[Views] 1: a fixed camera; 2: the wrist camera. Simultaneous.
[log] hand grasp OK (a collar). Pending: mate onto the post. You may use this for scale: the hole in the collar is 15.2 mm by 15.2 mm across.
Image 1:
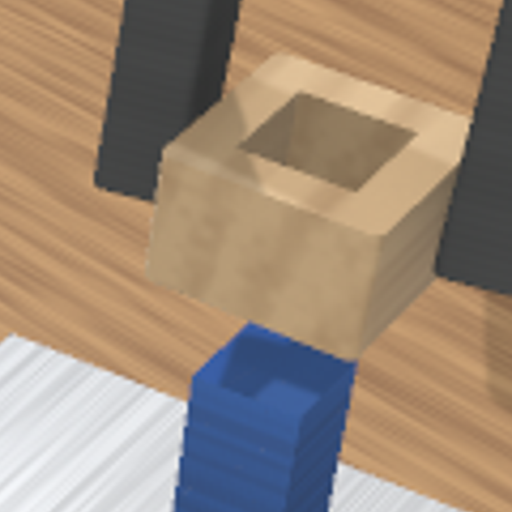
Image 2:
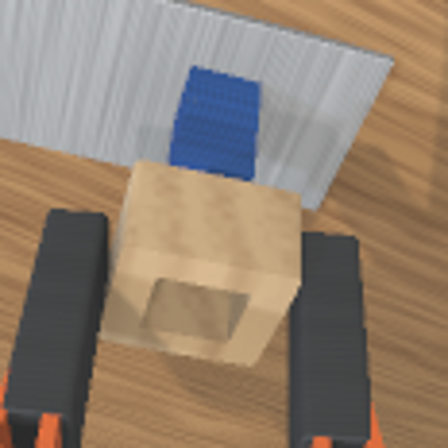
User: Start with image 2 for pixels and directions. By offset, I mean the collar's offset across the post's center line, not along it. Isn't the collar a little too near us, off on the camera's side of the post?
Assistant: Yes
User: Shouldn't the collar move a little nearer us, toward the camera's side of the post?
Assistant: No
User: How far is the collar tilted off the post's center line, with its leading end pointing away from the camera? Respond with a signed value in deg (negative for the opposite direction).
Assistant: -2
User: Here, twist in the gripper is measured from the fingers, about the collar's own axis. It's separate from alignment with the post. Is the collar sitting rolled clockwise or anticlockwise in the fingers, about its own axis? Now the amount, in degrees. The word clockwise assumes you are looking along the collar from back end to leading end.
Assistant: 10° clockwise
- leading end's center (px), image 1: (302, 265)
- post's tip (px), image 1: (275, 368)
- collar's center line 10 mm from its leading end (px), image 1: (316, 195)
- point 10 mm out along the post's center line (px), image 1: (287, 299)
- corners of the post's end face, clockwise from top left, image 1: (192, 375), (250, 320), (358, 360), (301, 417)
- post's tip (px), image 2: (205, 194)
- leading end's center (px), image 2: (201, 226)
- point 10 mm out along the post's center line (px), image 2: (200, 236)
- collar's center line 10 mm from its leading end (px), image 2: (196, 273)
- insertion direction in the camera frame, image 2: [0.03, -0.77, 0.64]
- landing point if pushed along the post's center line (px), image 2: (207, 176)
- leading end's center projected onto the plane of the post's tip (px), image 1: (287, 347)
